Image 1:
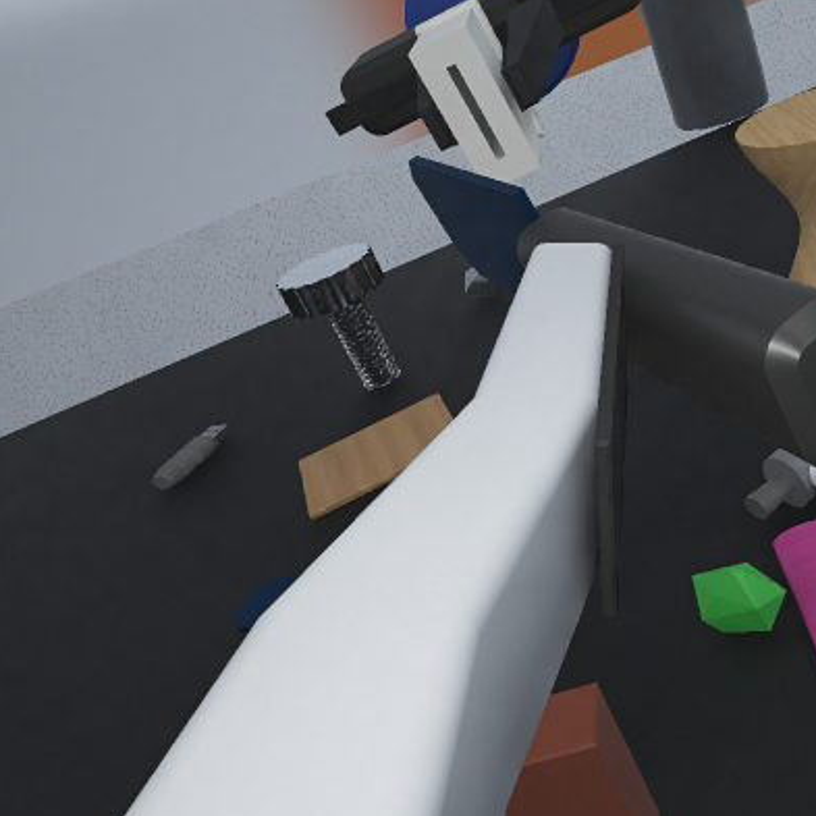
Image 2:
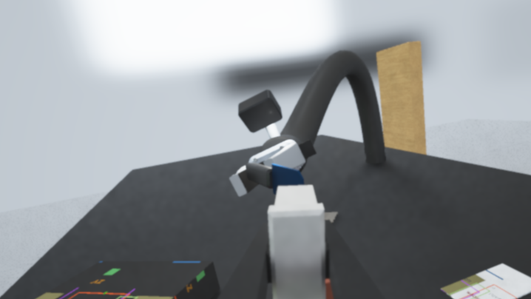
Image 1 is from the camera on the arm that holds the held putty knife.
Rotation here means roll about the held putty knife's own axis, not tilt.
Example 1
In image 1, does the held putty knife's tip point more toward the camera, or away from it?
Away
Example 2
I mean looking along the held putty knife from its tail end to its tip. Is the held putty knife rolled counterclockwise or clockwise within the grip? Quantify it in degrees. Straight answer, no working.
Counterclockwise, 28°
